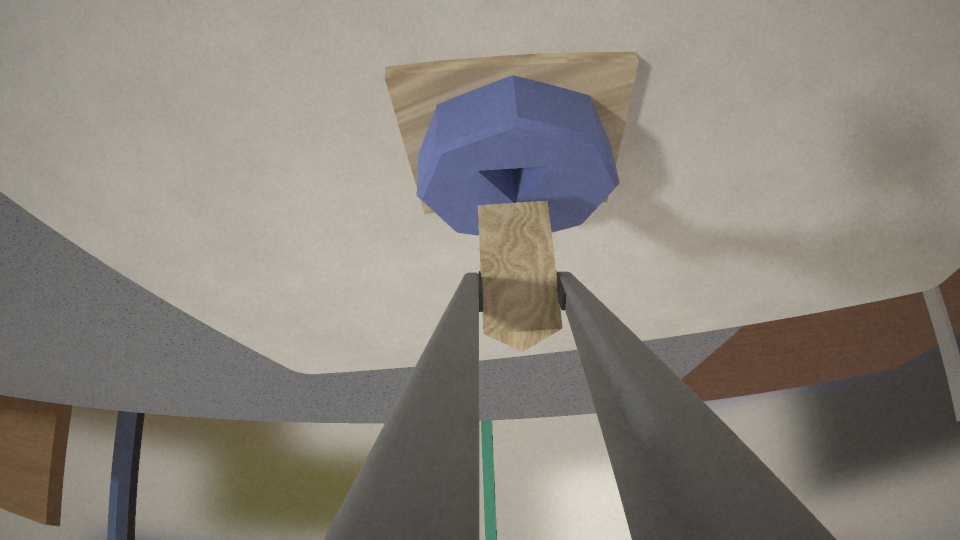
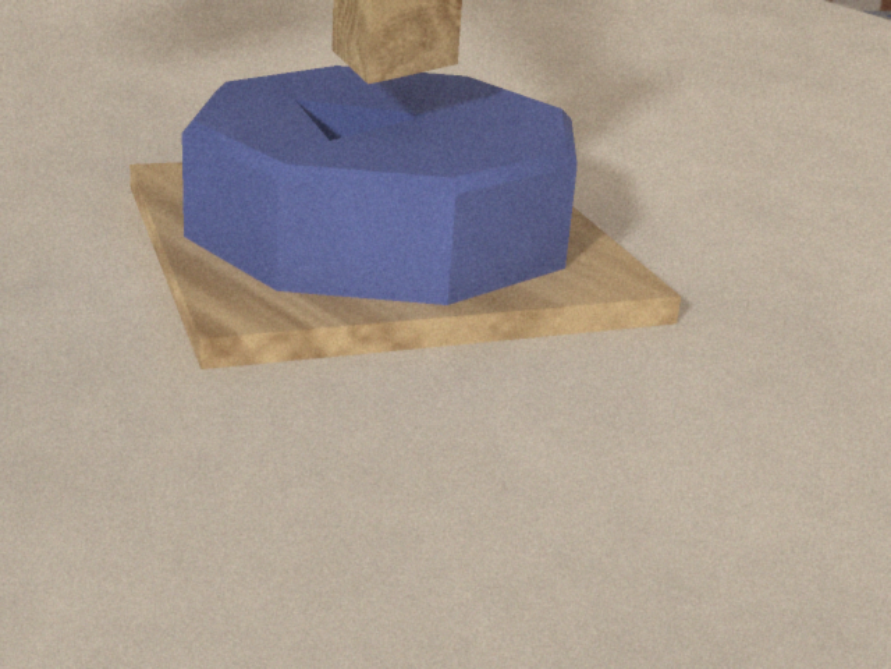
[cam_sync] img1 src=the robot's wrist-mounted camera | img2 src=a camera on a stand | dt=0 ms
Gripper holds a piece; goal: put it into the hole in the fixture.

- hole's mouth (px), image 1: (515, 181)
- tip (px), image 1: (512, 213)
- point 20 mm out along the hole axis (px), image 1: (520, 235)
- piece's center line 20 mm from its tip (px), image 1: (517, 270)
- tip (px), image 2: (386, 65)
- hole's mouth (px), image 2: (351, 117)
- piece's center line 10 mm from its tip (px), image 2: (389, 3)
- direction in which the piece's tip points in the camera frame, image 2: [-0.07, 0.90, 0.43]
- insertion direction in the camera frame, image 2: [-0.07, 0.90, 0.43]
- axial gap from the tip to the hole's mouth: 9.0 mm
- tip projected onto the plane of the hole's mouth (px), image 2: (383, 119)
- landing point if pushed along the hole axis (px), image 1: (511, 190)

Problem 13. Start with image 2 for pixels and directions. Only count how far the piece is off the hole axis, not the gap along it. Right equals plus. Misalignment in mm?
5.4 mm

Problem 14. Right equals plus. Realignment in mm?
-5.4 mm
